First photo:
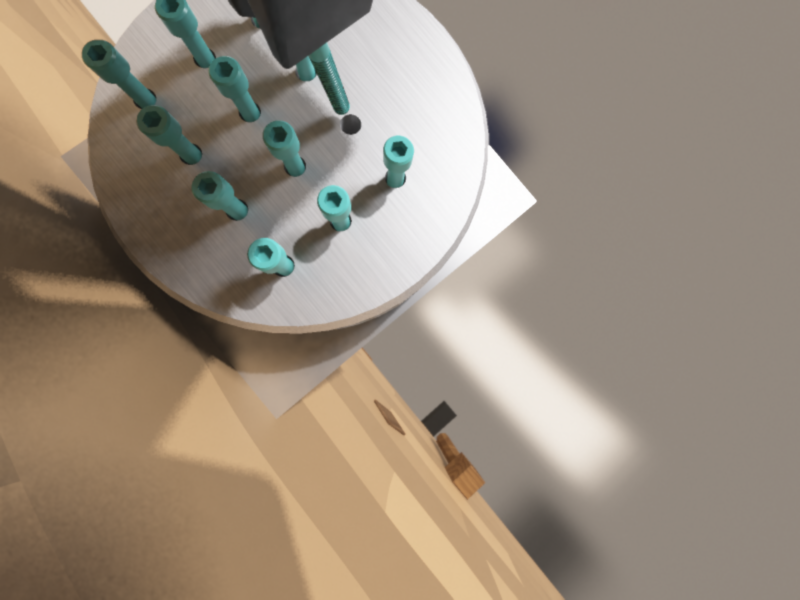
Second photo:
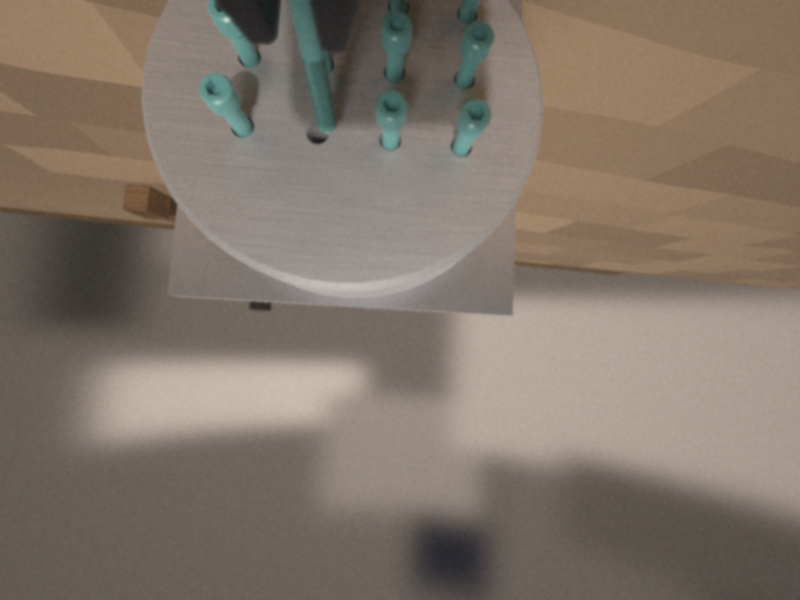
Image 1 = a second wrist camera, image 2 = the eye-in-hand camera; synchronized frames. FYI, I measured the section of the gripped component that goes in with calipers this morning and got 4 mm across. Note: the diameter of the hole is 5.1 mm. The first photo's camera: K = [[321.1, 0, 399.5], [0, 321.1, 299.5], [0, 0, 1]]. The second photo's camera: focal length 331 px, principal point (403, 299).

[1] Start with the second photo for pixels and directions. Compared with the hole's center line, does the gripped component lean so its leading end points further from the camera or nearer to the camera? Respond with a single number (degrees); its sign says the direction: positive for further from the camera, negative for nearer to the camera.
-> -8
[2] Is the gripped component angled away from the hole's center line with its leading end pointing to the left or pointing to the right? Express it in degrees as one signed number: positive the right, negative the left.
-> -4
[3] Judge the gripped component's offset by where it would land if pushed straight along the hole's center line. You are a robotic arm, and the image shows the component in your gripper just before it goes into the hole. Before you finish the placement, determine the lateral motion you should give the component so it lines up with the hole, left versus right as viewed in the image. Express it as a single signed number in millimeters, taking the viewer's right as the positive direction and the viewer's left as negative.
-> -2.5 mm
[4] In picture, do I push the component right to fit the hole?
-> No
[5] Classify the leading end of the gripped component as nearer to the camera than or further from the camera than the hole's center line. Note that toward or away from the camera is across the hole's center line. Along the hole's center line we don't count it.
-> Nearer
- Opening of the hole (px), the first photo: (350, 124)
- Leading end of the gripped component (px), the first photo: (341, 106)
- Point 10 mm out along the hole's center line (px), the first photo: (346, 94)
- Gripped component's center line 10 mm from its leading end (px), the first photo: (329, 77)
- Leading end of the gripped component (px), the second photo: (327, 125)
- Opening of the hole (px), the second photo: (317, 133)
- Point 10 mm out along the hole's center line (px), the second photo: (307, 104)
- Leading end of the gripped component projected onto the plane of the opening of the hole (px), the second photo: (329, 134)
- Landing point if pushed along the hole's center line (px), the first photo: (343, 116)
